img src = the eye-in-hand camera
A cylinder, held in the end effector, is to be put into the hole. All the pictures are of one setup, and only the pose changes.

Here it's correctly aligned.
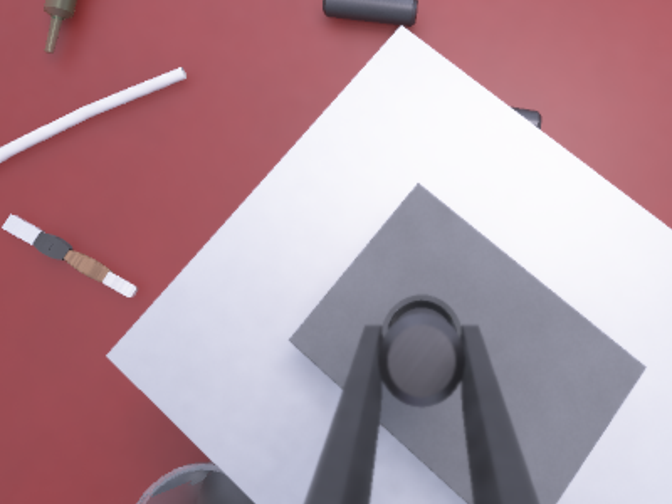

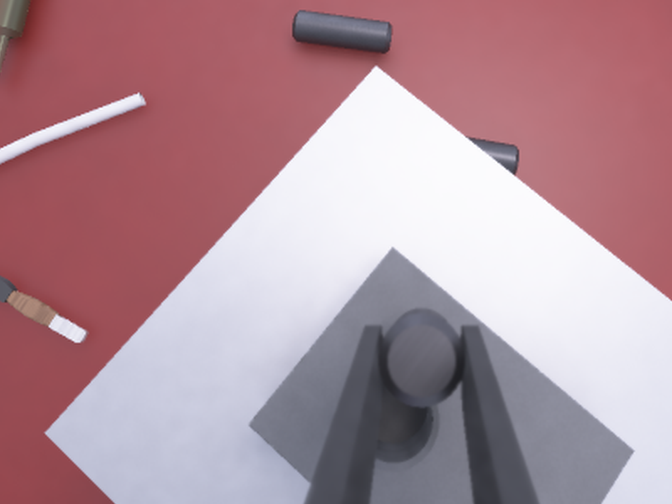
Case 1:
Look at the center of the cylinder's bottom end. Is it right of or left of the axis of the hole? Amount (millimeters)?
Right, 6.9 mm

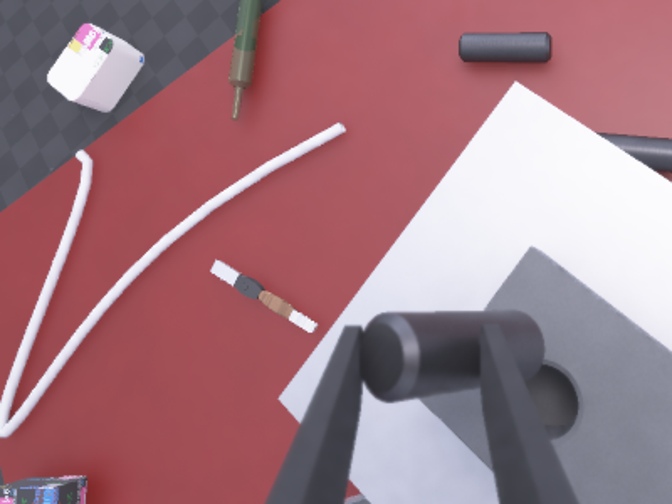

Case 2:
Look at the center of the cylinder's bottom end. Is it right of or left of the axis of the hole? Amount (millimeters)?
Left, 0.6 mm

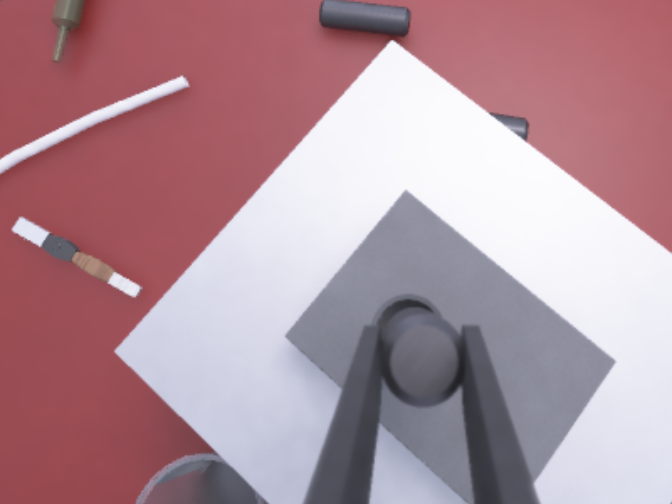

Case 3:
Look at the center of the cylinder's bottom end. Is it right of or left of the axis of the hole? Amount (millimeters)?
Right, 2.2 mm

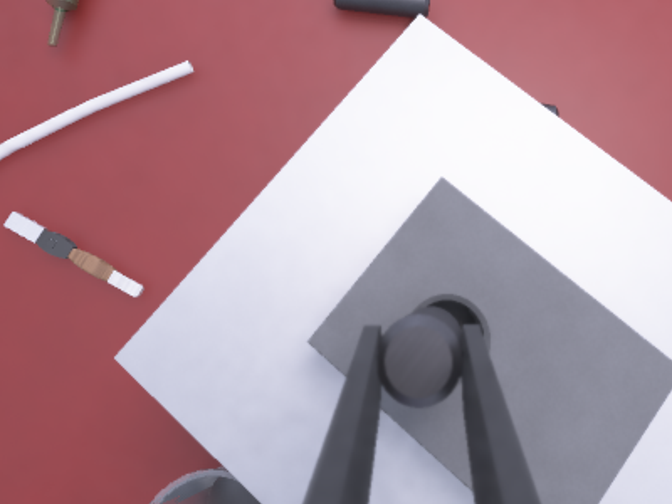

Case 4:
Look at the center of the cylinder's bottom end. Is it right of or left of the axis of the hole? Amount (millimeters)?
Left, 4.3 mm

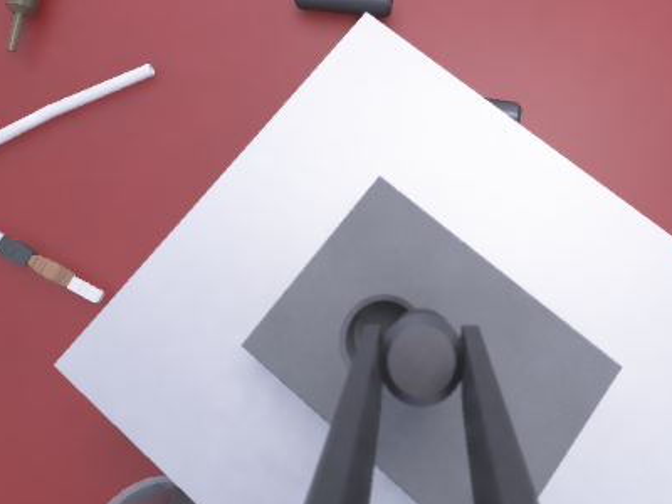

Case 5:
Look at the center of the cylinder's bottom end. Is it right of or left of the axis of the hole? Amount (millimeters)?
Right, 10.2 mm
